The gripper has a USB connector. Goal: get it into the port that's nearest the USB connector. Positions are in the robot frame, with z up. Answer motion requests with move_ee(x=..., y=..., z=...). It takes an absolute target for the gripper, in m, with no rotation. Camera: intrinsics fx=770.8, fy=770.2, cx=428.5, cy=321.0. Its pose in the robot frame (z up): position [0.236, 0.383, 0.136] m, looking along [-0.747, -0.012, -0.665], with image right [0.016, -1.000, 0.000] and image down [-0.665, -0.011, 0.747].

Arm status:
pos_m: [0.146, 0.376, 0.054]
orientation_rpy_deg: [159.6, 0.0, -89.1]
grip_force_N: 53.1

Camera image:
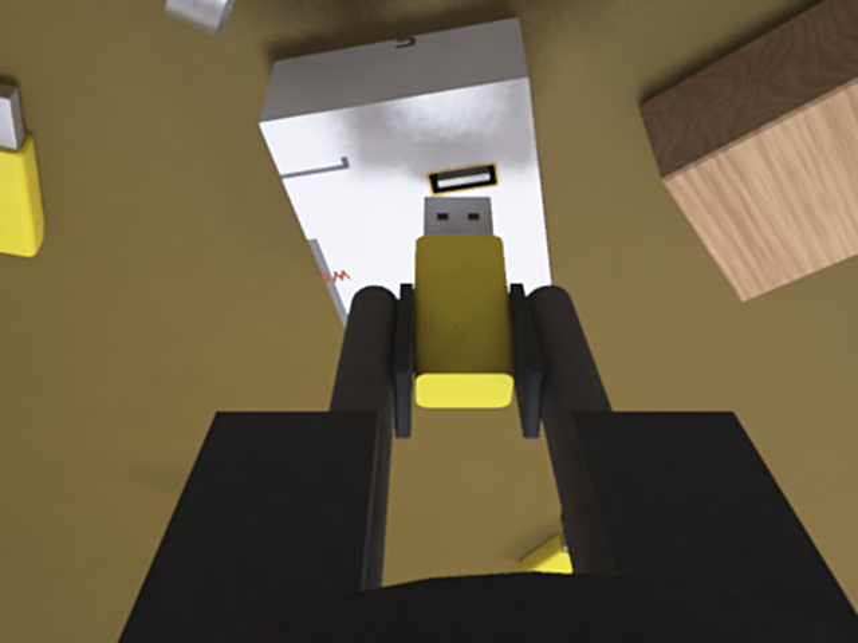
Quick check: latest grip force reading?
53.1 N

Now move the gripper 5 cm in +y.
move_ee(x=0.146, y=0.426, z=0.054)
